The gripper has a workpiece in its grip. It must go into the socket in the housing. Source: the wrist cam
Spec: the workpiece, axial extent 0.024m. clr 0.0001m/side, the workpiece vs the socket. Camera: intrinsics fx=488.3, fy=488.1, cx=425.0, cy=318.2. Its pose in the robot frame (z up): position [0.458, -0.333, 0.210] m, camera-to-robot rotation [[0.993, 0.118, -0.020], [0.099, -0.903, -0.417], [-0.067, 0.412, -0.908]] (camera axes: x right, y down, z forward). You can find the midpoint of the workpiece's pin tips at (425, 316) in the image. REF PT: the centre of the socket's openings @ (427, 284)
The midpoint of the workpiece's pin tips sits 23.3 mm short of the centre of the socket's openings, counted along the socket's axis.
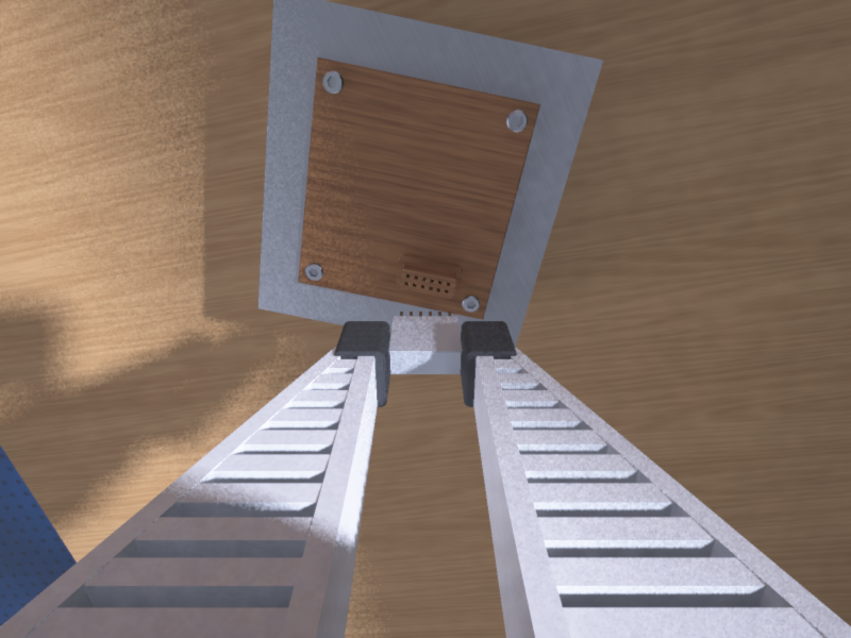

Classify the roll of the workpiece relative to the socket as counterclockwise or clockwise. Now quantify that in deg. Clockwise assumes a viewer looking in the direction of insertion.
11° counterclockwise
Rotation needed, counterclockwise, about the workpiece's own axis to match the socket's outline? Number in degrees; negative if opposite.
-11
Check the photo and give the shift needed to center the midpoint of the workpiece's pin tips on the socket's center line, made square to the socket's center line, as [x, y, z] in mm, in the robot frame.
[-1.0, 0.6, 0.0]
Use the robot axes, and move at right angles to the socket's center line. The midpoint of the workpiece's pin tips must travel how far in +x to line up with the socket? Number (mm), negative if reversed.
-1.0
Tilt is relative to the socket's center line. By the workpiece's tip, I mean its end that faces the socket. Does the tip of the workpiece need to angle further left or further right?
Further right
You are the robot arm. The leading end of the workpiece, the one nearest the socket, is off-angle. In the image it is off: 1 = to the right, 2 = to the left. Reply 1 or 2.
2
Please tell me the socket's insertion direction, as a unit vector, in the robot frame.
[0.00, 0.00, -1.00]
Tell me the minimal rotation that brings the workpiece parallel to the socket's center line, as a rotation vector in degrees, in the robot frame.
[-1, -4, 0]
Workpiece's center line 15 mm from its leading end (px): (425, 343)
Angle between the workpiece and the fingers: 0°
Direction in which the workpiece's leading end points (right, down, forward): [0.00, -0.43, 0.90]
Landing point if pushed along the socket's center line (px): (430, 286)
